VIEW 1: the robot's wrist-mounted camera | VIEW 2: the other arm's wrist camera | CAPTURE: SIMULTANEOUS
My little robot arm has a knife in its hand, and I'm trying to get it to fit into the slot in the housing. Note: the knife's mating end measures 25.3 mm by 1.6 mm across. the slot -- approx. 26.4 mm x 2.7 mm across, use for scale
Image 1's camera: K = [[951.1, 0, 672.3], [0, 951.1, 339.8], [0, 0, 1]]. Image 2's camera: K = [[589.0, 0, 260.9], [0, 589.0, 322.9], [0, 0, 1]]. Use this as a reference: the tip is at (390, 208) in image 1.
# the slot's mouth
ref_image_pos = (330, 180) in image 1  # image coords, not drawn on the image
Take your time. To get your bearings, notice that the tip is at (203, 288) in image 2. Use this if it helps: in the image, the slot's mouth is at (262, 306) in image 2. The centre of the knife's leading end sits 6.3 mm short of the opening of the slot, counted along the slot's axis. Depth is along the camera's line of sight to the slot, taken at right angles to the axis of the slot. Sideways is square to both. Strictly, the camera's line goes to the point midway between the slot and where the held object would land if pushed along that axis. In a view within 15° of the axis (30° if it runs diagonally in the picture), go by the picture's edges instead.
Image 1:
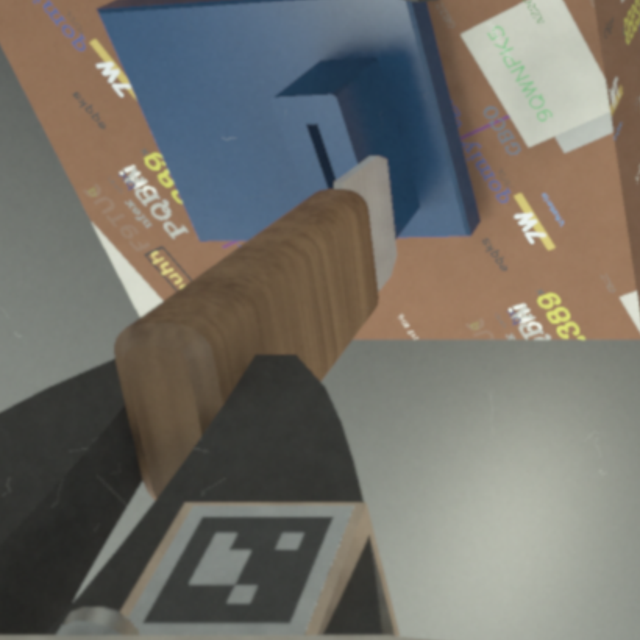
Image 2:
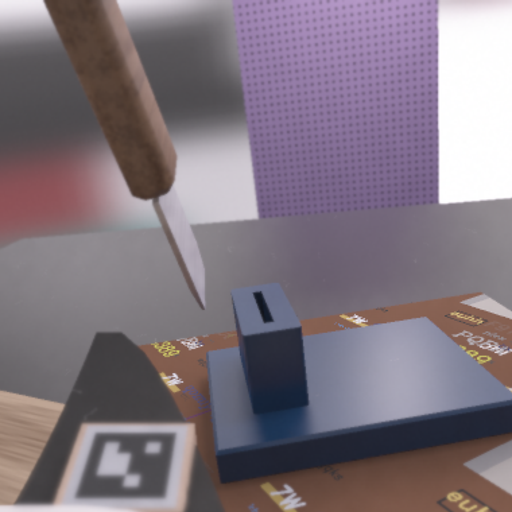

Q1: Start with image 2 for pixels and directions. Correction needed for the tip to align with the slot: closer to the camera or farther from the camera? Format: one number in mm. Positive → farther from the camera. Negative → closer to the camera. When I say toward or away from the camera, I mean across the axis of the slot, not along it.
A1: -3
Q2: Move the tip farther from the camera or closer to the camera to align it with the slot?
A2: closer
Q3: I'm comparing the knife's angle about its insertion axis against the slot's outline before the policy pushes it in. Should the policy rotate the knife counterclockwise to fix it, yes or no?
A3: Yes.
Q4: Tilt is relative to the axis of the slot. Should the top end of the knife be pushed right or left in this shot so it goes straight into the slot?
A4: Right.
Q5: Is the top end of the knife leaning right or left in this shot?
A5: Left.
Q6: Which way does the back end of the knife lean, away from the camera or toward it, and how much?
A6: Toward the camera, 14.1 degrees.
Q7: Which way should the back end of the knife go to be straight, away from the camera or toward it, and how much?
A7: Away from the camera, 14.1 degrees.
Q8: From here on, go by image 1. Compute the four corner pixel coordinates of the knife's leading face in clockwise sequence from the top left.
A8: (382, 159), (386, 159), (396, 254), (393, 254)
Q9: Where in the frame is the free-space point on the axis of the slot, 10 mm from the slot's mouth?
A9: (310, 201)
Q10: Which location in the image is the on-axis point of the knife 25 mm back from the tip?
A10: (358, 239)
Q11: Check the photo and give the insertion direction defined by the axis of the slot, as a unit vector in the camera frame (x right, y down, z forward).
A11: [0.14, -0.58, 0.80]
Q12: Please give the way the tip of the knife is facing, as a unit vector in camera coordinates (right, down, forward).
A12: [-0.04, -0.37, 0.93]
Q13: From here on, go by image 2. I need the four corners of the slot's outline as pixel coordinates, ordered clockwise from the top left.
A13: (252, 292), (261, 291), (274, 321), (263, 323)
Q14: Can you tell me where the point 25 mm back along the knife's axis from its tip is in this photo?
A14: (170, 209)
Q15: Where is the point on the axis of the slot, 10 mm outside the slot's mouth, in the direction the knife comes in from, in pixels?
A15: (258, 271)
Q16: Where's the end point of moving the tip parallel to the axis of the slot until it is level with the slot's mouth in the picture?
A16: (206, 309)
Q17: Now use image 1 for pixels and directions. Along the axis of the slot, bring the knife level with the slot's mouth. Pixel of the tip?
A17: (400, 194)
